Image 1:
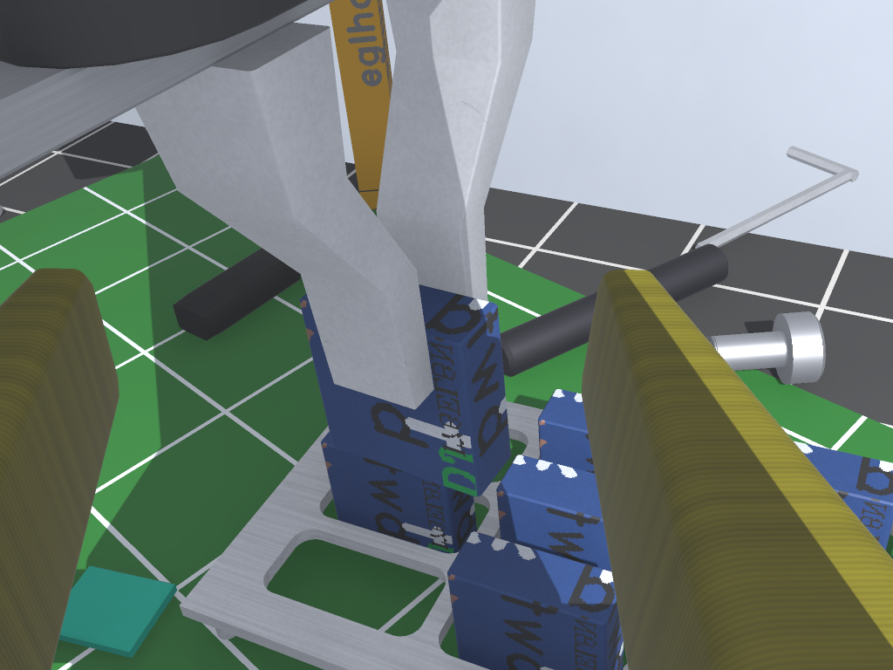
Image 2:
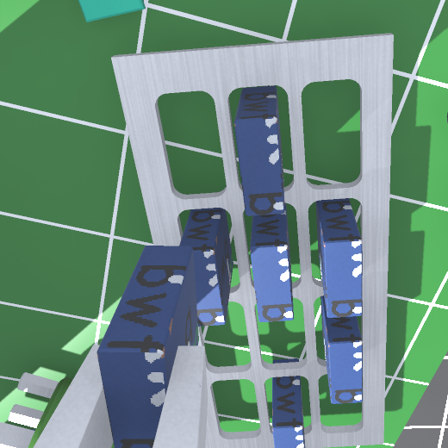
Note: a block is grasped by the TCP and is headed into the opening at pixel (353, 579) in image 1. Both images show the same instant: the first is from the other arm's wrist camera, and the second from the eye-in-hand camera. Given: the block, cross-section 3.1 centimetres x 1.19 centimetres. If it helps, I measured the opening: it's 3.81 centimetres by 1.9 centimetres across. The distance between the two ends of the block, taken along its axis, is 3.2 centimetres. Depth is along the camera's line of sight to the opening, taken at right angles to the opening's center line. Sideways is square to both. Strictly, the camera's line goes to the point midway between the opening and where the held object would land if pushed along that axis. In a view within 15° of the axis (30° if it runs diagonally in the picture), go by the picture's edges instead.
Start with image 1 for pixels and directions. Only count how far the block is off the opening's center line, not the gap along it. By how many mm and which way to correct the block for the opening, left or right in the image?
17.1 mm left

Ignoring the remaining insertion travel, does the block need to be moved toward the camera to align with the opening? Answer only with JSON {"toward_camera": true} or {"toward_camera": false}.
{"toward_camera": false}

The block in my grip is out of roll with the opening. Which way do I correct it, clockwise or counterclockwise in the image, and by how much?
Counterclockwise, by 6°.
